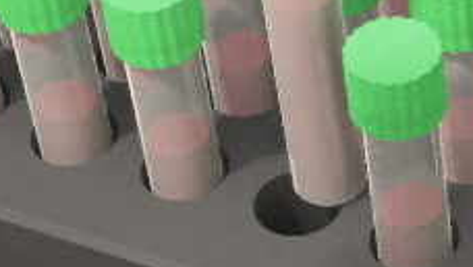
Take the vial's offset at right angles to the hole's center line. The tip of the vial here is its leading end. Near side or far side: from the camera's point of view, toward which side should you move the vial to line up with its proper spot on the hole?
Near side
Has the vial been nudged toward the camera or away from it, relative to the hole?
Away from it
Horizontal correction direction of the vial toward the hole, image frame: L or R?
L
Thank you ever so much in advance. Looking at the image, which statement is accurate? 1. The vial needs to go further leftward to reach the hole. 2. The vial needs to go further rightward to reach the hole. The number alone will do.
1
